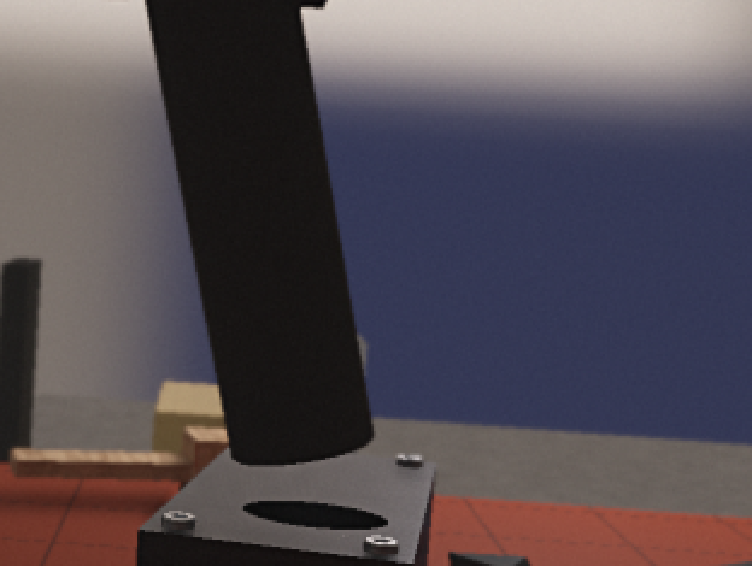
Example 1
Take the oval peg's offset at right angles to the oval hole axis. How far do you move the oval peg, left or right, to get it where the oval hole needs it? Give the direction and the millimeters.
3 mm right
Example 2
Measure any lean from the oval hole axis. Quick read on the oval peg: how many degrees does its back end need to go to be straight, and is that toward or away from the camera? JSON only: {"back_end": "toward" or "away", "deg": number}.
{"back_end": "away", "deg": 5}
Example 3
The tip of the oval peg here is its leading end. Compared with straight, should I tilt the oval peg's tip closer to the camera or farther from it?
Closer to the camera.
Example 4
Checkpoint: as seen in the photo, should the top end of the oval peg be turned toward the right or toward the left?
right
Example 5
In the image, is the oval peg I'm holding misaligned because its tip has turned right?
Yes
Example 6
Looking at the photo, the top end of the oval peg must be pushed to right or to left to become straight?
right
